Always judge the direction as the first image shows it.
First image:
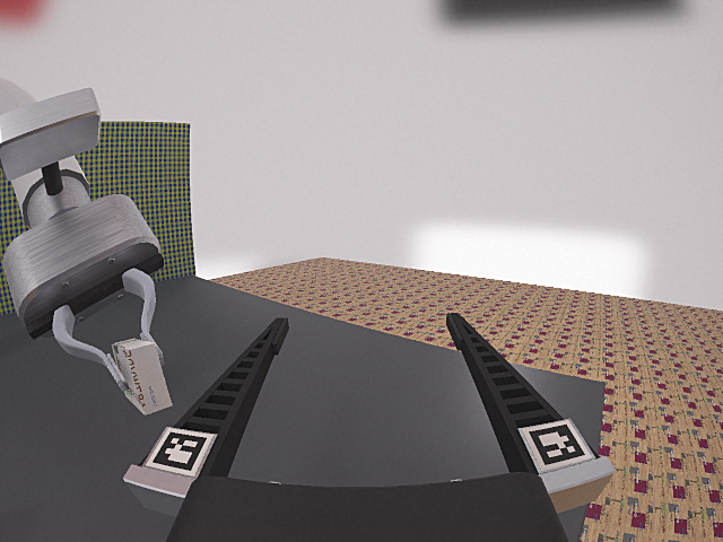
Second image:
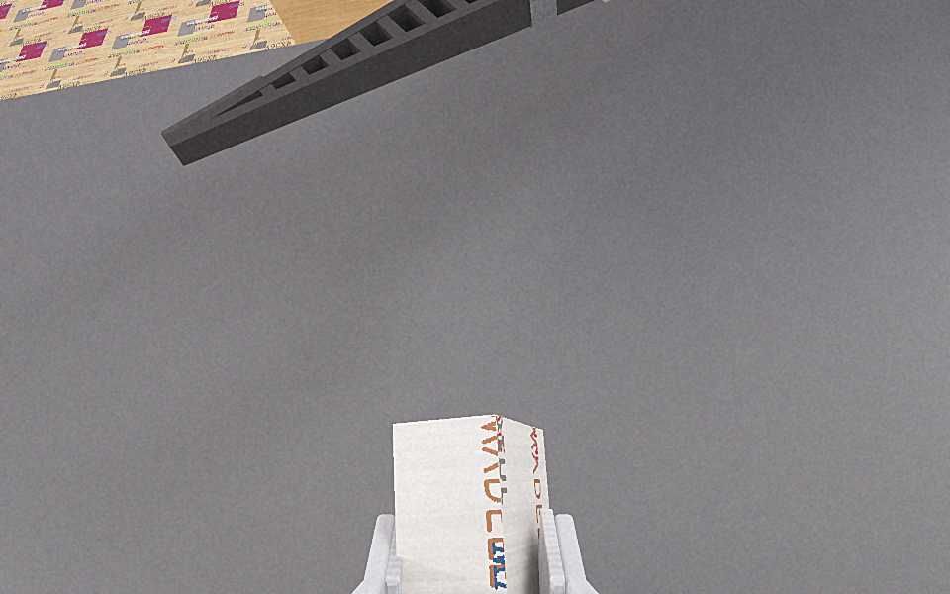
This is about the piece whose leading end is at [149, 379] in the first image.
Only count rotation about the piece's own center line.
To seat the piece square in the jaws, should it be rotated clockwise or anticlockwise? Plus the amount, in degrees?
anticlockwise, 17°
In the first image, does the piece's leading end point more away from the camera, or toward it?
toward
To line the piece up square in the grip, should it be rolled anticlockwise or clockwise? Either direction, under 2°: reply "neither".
anticlockwise
